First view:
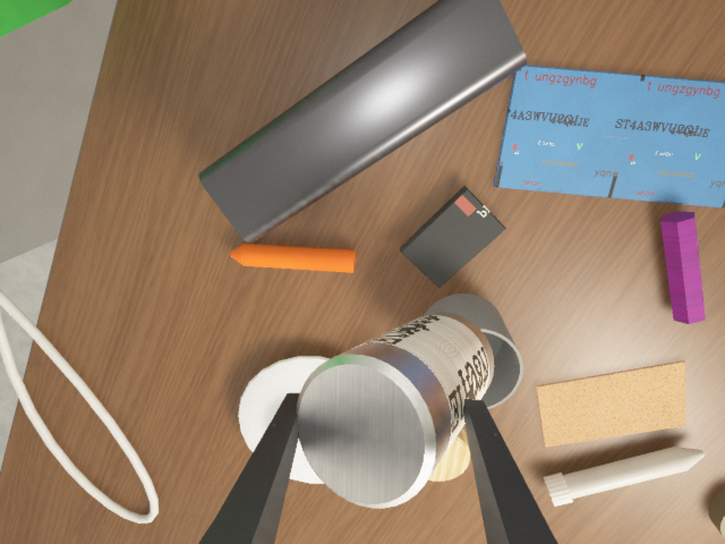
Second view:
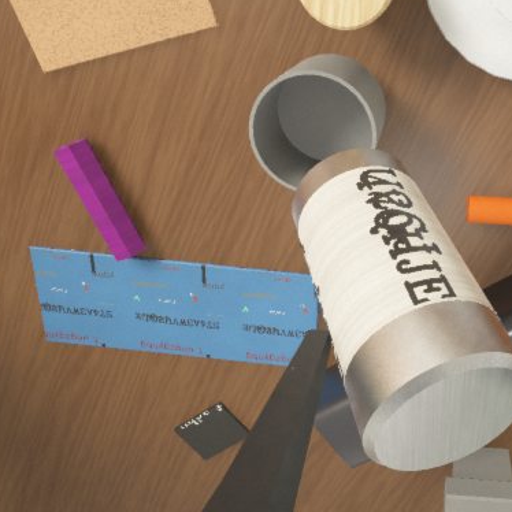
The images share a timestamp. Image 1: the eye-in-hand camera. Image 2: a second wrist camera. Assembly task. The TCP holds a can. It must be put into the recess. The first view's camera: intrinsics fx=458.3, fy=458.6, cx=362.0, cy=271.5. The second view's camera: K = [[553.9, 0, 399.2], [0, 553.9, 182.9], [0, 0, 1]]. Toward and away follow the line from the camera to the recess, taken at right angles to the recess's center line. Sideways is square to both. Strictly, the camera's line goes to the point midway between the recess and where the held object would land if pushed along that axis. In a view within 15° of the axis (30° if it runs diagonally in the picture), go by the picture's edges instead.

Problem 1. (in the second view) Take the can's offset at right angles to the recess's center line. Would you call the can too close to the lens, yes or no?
No
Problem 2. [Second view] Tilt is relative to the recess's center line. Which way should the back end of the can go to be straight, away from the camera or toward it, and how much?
Toward the camera, 3.2 degrees.
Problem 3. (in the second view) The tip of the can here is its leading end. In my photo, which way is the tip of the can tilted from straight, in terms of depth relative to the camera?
Toward the camera
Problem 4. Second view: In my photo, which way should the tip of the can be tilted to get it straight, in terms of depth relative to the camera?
Away from the camera
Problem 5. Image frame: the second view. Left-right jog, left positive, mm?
20.5 mm
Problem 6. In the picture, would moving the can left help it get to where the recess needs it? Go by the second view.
Yes
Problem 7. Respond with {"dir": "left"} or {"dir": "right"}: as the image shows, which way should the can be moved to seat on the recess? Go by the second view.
{"dir": "left"}
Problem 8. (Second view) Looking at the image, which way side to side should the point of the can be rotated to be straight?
Right
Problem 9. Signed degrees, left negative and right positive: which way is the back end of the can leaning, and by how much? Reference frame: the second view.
+27.7°
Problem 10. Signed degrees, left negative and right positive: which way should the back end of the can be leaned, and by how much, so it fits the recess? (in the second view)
-27.7°
